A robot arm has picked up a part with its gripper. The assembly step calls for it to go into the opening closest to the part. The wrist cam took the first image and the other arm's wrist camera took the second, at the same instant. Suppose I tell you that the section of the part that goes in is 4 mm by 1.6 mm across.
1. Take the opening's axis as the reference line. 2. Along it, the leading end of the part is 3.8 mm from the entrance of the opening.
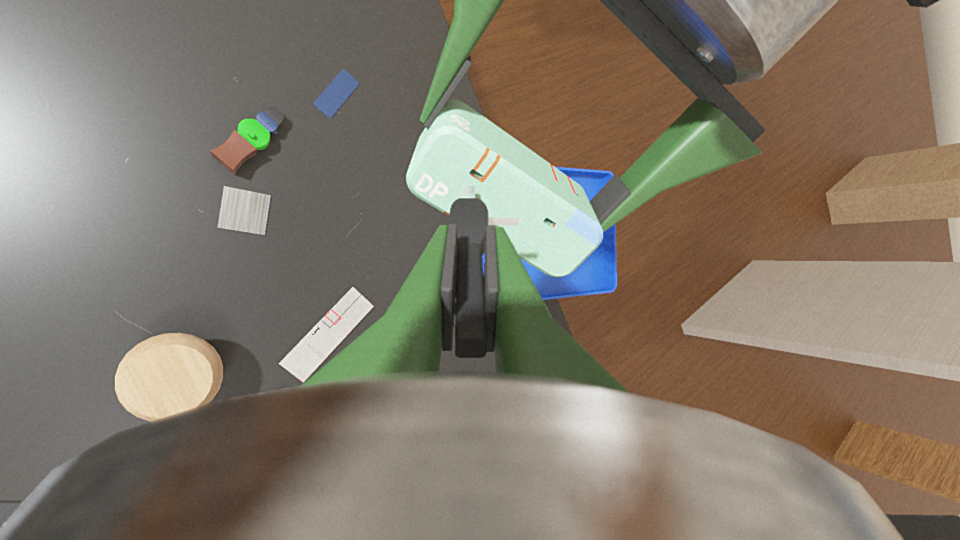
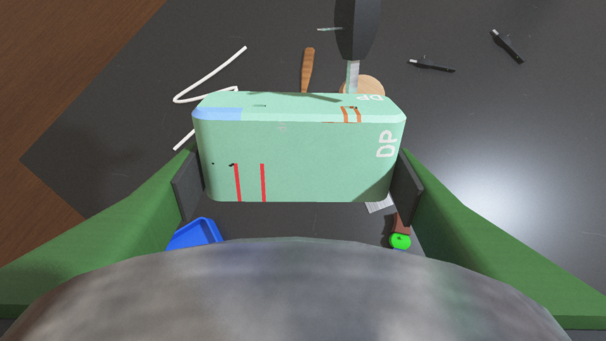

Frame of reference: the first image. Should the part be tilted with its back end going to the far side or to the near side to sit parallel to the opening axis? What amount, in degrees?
2 degrees to the near side
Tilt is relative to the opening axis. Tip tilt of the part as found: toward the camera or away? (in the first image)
As found, the tip is tilted 2° toward the camera.
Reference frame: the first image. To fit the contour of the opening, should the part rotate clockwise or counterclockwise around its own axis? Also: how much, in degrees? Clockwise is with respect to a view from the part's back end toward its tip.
33 degrees clockwise
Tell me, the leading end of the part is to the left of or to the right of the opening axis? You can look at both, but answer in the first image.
left
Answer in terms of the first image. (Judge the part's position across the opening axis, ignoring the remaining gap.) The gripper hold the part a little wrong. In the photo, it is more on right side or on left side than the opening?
Left side
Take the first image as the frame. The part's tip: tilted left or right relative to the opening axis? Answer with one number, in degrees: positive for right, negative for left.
-2
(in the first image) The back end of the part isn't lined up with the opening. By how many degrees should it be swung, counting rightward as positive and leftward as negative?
-2°
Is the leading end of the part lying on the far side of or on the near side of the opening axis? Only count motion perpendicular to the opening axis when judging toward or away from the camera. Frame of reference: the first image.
far side
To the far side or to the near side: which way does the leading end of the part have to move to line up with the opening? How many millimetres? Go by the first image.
3 mm to the near side
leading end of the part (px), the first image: (468, 188)
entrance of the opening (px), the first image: (476, 174)
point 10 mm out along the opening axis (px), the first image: (476, 188)
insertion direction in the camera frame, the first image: [0.00, -0.58, 0.82]
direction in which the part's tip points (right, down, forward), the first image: [-0.03, -0.61, 0.79]
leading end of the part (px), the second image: (351, 92)
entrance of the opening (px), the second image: (350, 107)
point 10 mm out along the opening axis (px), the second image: (354, 76)
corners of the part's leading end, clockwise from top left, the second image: (345, 93), (353, 91), (357, 92), (348, 94)
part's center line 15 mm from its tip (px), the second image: (354, 43)
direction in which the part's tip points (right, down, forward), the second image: [0.02, 0.86, 0.51]
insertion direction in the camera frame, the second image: [-0.03, 0.85, 0.53]
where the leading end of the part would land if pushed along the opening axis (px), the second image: (349, 103)
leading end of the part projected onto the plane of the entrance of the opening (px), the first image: (468, 183)
